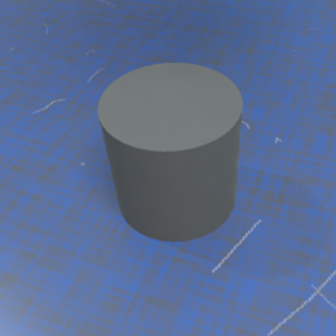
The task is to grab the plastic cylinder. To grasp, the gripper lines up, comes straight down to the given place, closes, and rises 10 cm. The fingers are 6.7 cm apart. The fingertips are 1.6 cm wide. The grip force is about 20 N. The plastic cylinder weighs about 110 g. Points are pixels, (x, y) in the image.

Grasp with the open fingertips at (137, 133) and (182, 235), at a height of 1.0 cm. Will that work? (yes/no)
yes
